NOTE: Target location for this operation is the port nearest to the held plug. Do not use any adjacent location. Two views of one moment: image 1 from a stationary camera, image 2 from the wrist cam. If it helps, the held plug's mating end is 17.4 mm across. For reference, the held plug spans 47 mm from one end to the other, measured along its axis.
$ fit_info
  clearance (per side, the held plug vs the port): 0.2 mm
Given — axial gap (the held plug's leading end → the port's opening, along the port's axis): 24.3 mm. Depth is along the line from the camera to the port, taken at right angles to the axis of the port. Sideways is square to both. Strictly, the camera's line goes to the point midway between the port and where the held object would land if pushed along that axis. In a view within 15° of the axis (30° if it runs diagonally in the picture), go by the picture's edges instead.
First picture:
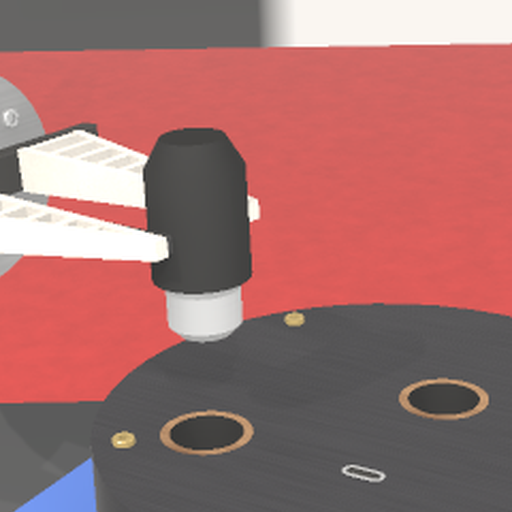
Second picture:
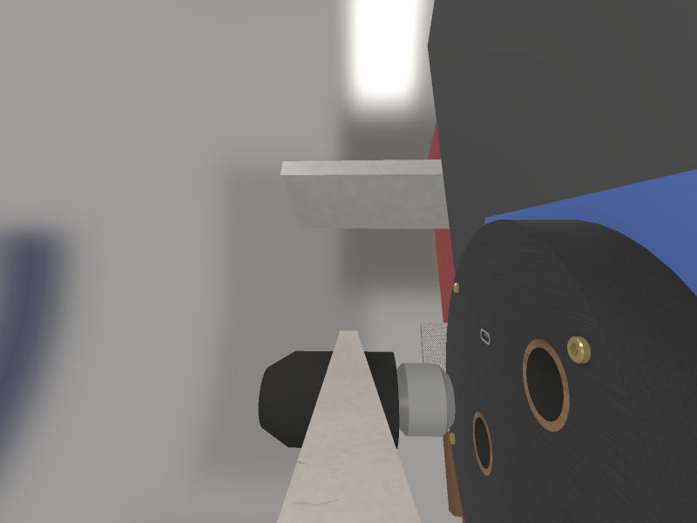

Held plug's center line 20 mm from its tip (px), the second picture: [370, 397]
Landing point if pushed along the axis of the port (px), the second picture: [545, 402]
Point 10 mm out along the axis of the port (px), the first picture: [204, 394]
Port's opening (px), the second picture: [543, 383]
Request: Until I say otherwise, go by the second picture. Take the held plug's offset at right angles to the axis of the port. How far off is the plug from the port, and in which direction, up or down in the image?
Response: 5 mm down
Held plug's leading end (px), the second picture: [448, 398]
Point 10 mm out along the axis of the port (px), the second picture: [503, 381]
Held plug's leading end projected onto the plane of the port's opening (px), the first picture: [210, 423]
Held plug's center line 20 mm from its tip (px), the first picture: [200, 251]
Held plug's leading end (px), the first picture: [206, 331]
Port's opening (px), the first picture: [206, 432]
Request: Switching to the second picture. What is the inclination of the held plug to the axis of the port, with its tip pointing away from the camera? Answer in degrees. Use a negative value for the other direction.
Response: 1.5
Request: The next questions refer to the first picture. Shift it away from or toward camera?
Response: Toward
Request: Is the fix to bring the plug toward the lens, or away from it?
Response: Toward the lens, 4 mm.
